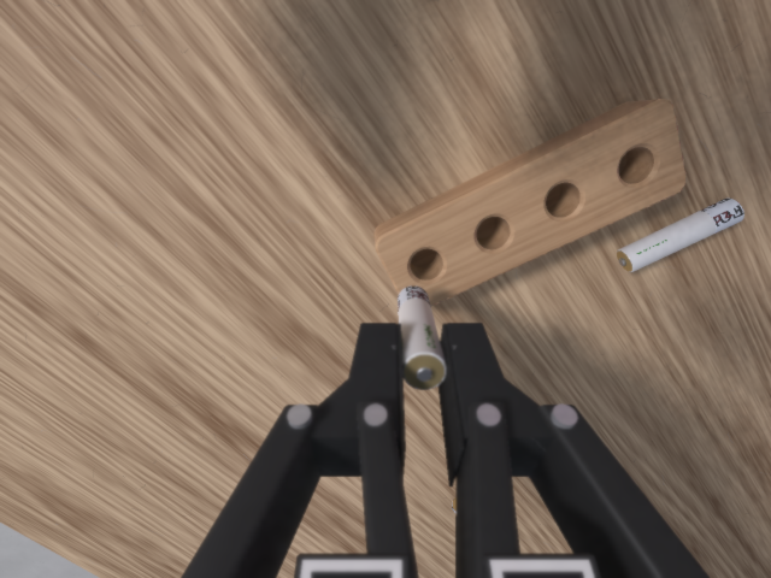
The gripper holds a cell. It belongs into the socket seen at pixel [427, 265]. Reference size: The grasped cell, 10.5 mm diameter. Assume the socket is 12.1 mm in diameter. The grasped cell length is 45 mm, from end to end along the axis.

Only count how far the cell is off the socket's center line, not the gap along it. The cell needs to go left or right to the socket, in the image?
Right

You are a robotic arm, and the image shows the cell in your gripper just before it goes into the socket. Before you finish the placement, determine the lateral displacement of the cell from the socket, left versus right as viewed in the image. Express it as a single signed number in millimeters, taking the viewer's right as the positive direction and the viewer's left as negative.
-9 mm

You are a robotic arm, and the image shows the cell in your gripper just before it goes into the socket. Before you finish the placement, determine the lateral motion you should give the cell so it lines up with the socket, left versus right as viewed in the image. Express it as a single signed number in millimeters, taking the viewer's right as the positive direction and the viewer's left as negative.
+9 mm

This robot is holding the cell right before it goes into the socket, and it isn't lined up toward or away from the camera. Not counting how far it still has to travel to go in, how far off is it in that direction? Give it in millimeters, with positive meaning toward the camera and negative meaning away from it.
-5 mm

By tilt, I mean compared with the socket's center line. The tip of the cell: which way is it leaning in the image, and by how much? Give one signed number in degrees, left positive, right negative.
-2°

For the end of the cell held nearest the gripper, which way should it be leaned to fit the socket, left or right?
right

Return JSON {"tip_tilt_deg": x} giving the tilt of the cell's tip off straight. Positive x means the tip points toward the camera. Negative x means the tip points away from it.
{"tip_tilt_deg": -2}

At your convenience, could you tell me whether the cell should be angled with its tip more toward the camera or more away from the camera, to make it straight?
Toward
